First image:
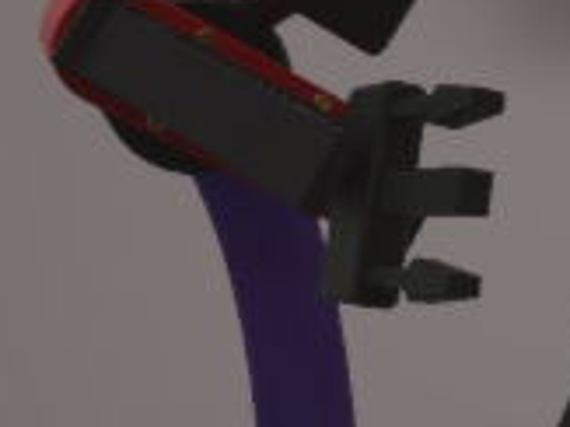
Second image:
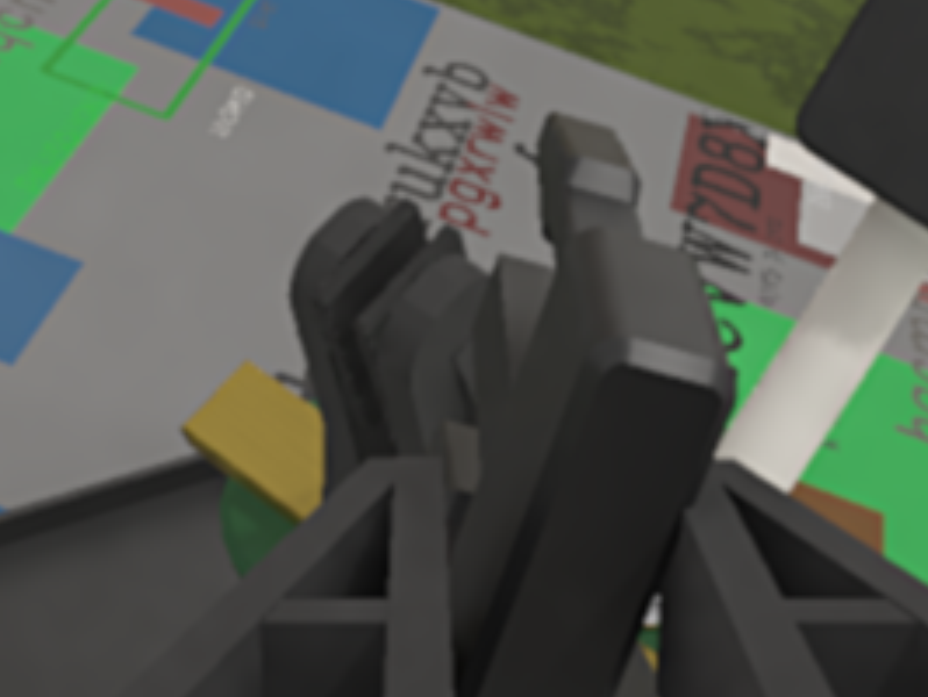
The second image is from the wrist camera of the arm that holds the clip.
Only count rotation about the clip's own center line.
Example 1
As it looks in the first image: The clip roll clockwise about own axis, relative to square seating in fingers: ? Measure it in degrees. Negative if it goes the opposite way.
-17
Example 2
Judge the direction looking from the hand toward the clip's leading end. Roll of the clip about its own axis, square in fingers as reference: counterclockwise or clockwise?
clockwise
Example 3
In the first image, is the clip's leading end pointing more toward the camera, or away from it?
toward
